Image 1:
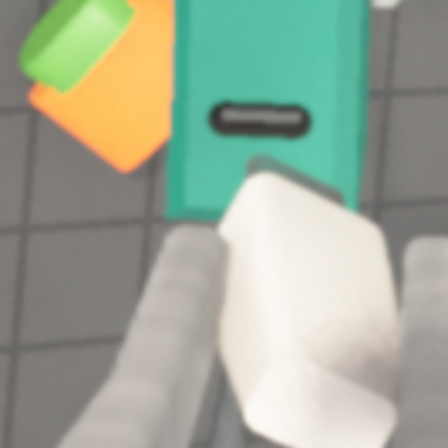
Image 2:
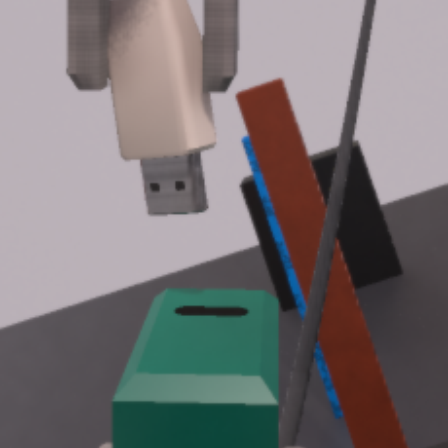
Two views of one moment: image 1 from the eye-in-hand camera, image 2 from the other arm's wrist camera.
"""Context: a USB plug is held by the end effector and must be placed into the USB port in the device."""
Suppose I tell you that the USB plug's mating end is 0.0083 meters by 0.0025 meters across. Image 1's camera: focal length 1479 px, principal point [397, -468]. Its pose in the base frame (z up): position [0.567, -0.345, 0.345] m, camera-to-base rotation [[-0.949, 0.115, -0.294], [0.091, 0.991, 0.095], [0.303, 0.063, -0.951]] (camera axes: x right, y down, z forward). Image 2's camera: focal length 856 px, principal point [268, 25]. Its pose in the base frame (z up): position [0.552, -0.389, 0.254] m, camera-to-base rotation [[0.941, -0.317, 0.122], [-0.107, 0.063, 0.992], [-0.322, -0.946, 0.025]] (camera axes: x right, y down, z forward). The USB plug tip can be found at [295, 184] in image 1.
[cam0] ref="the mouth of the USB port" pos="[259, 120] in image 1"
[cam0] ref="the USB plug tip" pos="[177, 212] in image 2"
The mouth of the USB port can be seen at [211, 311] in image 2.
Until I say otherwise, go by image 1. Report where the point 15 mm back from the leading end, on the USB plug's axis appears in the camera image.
[308, 301]

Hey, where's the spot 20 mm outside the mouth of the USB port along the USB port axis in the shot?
[223, 233]

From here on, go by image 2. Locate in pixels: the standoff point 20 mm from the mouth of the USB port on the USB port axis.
[213, 143]

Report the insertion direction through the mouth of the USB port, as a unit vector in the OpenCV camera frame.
[-0.02, 1.00, 0.04]

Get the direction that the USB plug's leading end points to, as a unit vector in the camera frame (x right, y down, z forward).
[0.15, 0.99, -0.04]

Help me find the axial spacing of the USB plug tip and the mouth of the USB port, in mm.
11.7

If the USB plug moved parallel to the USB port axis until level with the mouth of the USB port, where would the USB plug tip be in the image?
[176, 310]

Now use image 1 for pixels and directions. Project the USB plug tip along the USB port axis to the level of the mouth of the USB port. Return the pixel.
[309, 123]

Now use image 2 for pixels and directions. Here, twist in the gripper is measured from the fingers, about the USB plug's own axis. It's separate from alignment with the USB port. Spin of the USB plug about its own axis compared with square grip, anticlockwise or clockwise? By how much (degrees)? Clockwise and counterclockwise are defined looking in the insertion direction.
29° clockwise

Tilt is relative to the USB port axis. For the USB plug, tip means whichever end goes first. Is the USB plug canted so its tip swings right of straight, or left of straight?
Right

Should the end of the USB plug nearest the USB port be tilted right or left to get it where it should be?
left

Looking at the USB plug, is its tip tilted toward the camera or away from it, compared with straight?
toward

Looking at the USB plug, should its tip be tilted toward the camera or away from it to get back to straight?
away

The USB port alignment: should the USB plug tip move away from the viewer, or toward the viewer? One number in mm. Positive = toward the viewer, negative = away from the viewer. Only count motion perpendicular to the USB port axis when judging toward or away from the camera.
+0.4

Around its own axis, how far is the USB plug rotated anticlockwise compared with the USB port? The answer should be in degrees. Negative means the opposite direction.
-29

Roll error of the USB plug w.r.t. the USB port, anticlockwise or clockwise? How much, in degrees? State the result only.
29° clockwise

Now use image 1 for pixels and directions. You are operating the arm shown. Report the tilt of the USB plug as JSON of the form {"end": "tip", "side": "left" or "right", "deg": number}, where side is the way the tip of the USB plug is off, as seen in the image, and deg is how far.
{"end": "tip", "side": "left", "deg": 10}

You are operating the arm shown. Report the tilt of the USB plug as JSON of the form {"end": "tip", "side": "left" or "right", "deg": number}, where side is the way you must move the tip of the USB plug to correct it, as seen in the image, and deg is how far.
{"end": "tip", "side": "right", "deg": 10}
